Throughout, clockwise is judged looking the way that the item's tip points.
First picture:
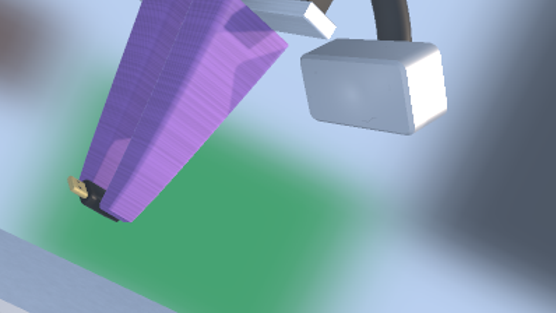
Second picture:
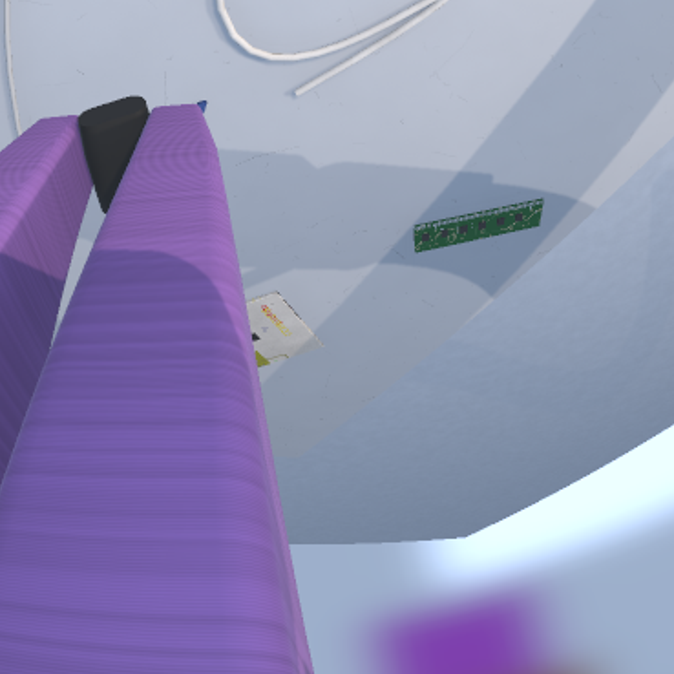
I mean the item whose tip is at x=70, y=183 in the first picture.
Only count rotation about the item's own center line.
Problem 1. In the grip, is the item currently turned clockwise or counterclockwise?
Counterclockwise
